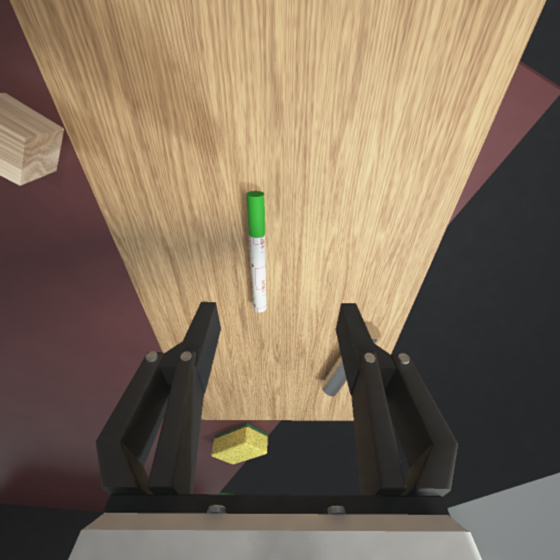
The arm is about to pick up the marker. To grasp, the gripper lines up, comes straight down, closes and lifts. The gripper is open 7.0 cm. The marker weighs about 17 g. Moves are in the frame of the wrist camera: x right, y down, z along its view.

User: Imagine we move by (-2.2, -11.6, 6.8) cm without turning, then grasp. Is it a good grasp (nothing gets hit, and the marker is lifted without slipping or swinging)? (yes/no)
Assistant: no

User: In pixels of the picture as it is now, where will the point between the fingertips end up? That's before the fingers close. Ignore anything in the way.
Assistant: (253, 169)
